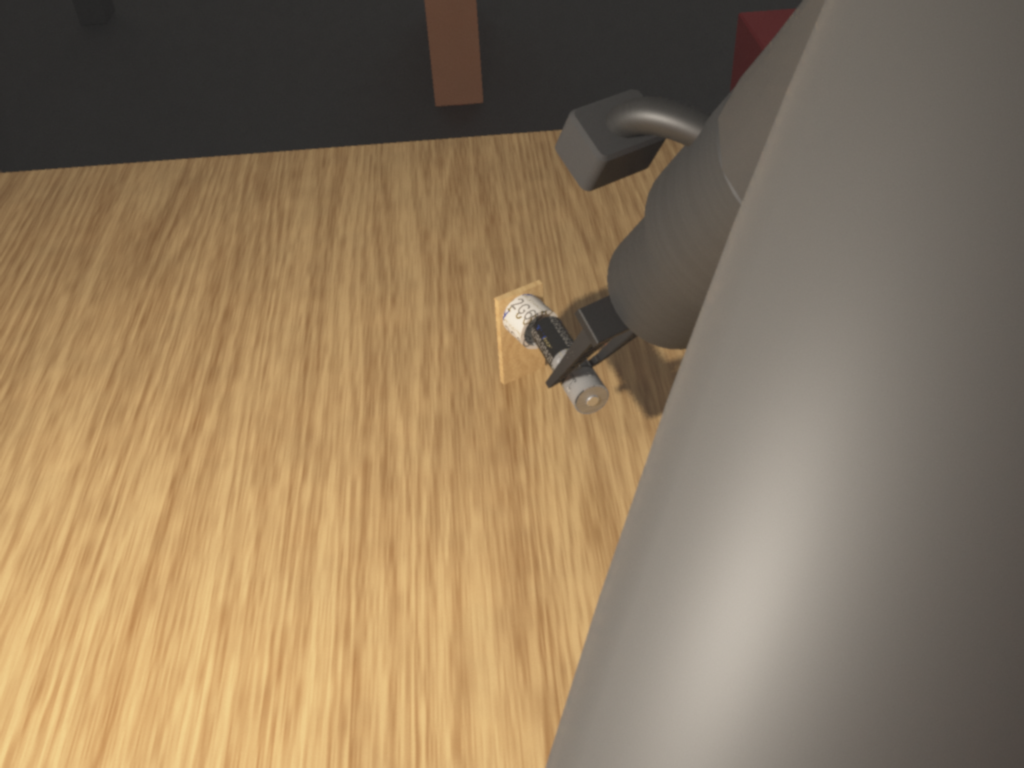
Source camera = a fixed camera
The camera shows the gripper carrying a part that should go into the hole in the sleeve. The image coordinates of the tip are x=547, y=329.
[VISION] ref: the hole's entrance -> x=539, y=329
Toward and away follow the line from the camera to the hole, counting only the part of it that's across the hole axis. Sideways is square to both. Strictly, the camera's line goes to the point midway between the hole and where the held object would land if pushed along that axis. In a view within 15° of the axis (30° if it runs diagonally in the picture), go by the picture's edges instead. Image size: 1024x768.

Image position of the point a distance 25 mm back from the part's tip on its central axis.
x=562, y=353
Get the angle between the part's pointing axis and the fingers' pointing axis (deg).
55
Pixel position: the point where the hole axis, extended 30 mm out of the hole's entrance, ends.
x=566, y=355
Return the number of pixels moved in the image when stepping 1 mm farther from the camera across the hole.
1.1
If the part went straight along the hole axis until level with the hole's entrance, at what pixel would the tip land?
x=539, y=322
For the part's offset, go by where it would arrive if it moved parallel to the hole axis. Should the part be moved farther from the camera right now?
Yes
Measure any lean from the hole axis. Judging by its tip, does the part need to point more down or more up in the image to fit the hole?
down
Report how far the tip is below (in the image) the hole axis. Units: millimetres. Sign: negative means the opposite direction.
-3.1
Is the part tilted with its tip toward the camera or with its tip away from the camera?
It's tilted 7° with its tip away from the camera.
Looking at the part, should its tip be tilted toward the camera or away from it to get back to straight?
toward
